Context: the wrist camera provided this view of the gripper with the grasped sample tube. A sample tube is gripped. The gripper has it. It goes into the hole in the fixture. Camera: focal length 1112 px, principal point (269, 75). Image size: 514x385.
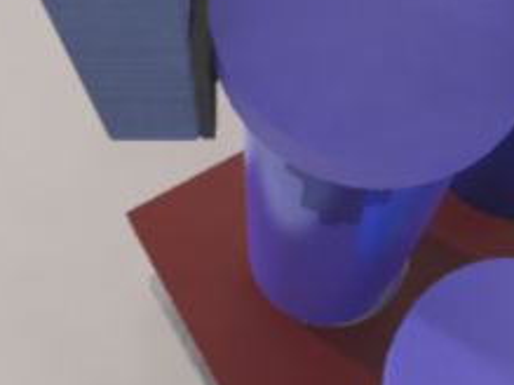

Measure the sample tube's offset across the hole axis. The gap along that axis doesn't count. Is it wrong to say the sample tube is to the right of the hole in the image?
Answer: Yes

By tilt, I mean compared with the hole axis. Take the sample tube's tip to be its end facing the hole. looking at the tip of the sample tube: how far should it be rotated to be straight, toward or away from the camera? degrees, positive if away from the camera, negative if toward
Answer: -3°

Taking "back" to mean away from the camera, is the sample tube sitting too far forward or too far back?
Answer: too far forward
